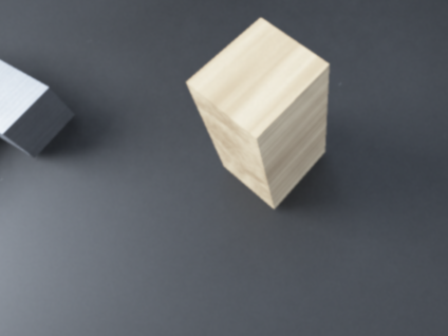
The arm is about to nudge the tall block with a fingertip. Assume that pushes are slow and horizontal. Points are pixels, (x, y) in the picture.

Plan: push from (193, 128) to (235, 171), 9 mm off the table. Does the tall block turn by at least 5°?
Yes
